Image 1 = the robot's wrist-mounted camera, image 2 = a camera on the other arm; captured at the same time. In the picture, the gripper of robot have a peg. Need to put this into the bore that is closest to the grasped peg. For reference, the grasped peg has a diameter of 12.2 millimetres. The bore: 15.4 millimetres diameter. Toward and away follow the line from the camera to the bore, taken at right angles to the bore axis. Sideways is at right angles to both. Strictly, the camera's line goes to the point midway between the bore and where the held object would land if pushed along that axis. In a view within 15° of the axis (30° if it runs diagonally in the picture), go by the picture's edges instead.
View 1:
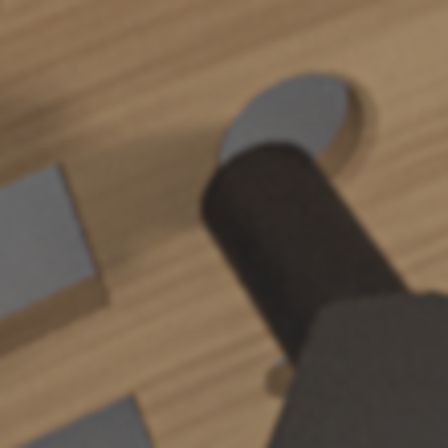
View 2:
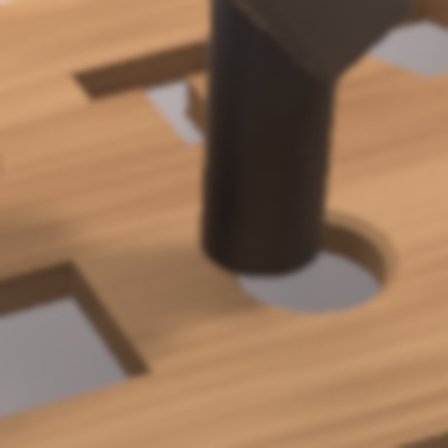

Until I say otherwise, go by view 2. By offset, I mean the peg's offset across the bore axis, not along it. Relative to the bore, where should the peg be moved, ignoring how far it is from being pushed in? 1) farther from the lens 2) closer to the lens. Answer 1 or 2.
1

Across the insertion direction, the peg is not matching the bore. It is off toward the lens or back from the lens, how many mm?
Toward the lens, 3 mm.

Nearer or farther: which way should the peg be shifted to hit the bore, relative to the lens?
Farther

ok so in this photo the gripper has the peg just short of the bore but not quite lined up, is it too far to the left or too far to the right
too far to the left
